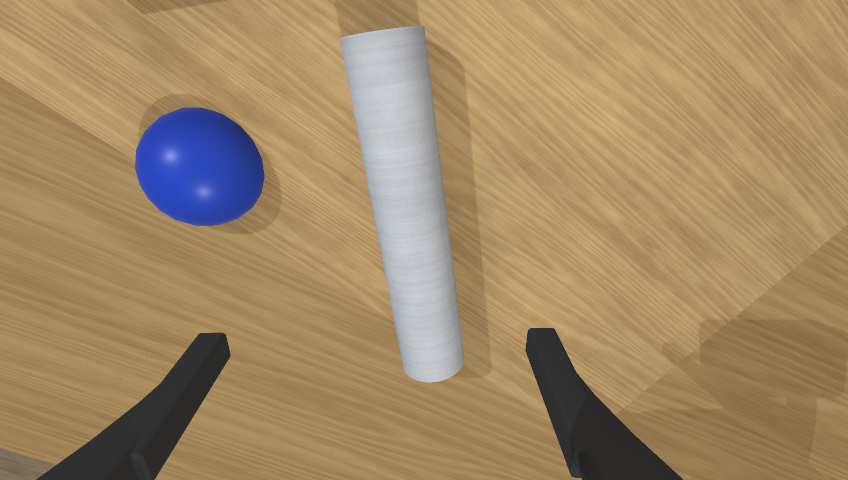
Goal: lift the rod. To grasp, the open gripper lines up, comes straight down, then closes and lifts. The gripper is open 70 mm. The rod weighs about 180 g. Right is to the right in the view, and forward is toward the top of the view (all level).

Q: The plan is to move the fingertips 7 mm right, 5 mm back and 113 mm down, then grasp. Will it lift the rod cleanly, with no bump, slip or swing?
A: No

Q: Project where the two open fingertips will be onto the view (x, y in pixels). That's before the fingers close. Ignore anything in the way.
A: (339, 207) and (484, 205)

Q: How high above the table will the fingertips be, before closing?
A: 34 mm

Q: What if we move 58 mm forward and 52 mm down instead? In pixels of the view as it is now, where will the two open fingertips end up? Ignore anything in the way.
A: (265, 70) and (503, 68)

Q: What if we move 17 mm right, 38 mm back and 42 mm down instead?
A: (342, 357) and (536, 354)
